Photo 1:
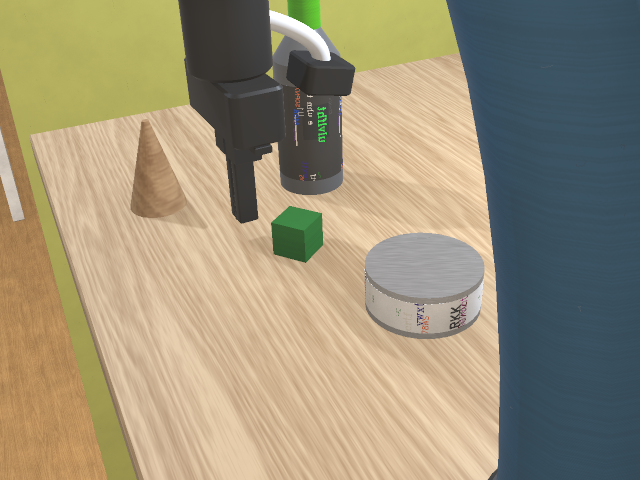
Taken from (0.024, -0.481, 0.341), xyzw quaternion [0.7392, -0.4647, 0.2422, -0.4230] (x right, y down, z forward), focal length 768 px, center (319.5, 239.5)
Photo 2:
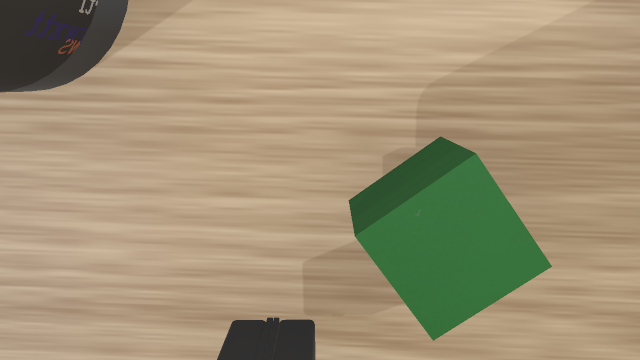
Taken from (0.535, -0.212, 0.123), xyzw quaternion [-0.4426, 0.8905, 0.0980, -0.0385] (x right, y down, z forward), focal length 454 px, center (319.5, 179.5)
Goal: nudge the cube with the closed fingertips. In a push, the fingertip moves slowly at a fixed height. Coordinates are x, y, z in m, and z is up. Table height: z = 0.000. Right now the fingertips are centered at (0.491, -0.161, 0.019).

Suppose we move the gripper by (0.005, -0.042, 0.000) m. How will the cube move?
It slides, and turns clockwise by about 25° (seen from above).

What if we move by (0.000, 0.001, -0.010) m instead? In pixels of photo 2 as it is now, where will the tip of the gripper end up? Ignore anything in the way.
(275, 328)

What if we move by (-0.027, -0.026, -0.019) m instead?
(408, 329)
